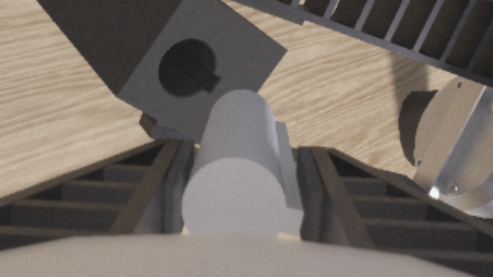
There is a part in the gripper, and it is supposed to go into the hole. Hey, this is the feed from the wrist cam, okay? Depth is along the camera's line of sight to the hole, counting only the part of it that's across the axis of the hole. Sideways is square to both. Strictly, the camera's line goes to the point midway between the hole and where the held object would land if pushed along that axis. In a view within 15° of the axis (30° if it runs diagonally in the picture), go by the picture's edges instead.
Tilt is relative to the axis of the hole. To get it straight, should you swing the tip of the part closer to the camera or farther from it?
closer
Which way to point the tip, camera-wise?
Toward the camera.
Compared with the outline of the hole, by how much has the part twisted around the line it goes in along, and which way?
Anticlockwise, 23°.
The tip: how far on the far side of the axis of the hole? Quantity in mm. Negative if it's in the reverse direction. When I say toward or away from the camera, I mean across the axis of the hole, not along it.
0
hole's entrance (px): [187, 68]
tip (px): [241, 121]
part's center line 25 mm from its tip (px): [240, 140]
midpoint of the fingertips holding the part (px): [244, 171]
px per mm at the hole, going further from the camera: 3.0
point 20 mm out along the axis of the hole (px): [218, 97]
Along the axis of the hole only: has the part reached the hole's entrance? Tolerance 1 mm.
no
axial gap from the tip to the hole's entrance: 34 mm
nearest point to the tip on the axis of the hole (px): [243, 121]
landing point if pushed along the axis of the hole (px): [186, 68]
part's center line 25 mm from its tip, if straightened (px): [292, 169]
